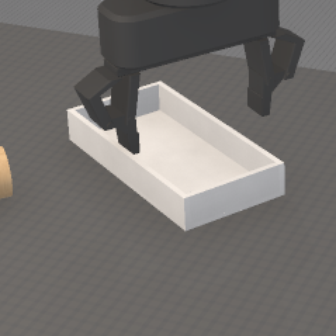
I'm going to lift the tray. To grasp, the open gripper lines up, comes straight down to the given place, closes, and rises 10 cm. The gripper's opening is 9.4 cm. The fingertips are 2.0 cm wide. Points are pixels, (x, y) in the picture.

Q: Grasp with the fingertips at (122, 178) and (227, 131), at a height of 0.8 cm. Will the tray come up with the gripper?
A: Yes
